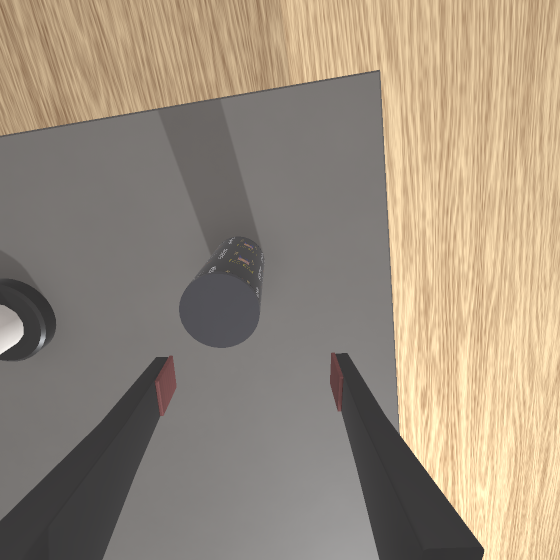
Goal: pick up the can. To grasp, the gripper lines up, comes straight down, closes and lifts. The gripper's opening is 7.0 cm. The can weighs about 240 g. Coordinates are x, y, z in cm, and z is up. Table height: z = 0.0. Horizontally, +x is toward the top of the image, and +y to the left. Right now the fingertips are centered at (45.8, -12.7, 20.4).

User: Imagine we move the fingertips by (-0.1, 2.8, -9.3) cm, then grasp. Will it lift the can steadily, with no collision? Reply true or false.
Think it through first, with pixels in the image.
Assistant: Open fingertips: (173, 298) and (270, 296)
Their height above the table: 11.1 cm
Way in: clear.
The fingers overlap it by 2.3 cm from their tips.
Width at the pads: 5.2 cm
Once gripped, the pads press on it head-on.
Weight: about 240 g
Center of mass: (231, 281), 0.2 cm horizontally from the middle of where it's gripped
The pads can hold that.
Answer: true

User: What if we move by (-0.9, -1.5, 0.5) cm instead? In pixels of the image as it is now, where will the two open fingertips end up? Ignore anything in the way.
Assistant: (208, 394) and (365, 390)

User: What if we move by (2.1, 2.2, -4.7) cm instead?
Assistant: (156, 292) and (279, 290)
